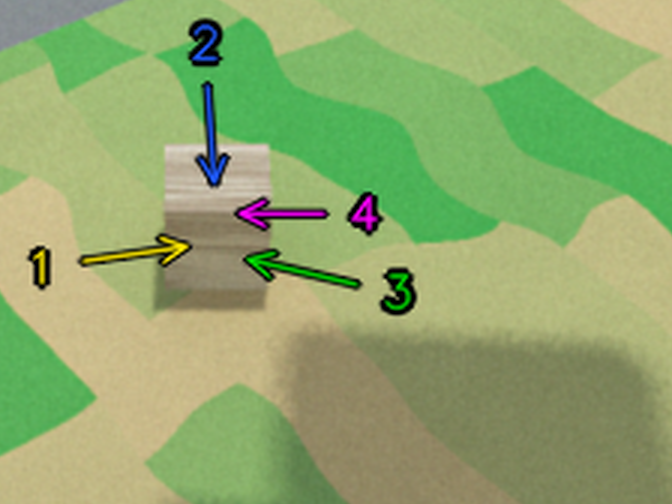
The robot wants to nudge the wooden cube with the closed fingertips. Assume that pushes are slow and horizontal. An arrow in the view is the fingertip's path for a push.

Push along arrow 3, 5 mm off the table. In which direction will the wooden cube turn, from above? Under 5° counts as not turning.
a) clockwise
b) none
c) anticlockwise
a
